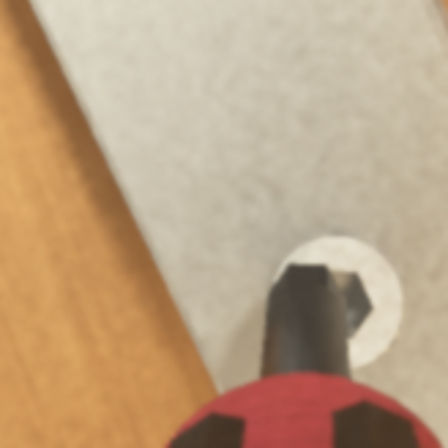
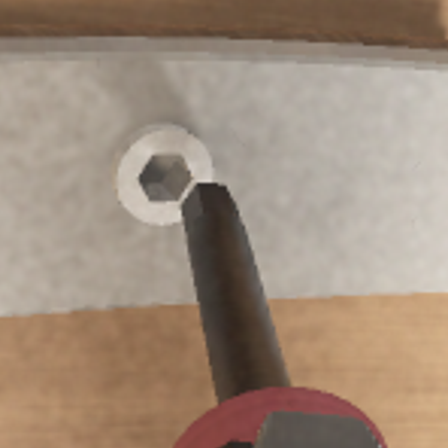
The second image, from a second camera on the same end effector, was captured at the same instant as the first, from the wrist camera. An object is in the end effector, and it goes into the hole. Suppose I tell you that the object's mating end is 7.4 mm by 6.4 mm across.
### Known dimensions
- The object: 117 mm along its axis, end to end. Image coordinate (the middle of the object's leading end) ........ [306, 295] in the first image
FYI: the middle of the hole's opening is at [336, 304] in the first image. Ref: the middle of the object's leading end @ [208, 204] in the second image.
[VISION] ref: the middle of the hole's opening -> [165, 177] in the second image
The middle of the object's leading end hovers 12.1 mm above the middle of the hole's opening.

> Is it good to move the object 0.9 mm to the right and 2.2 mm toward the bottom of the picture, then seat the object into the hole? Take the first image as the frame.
No. Swing the object's rear end 11° to the left and 8° toward the top of the picture, pivoting on its tip. Then make that move, and slide it straight in.
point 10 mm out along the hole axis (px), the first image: [318, 315]
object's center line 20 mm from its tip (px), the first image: [305, 353]
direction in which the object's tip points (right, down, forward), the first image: [-0.01, -0.38, 0.92]
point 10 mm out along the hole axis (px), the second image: [186, 199]
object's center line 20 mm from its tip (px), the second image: [225, 275]
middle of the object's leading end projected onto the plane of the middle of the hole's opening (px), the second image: [181, 178]
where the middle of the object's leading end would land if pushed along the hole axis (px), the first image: [327, 282]
